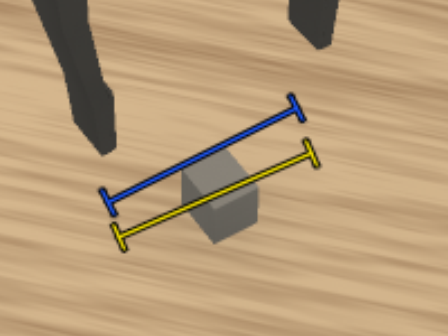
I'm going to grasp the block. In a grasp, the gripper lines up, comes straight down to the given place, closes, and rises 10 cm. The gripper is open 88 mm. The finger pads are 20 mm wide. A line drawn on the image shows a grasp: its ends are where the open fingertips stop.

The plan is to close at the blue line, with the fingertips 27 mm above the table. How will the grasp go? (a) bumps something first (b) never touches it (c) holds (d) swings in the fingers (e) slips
b
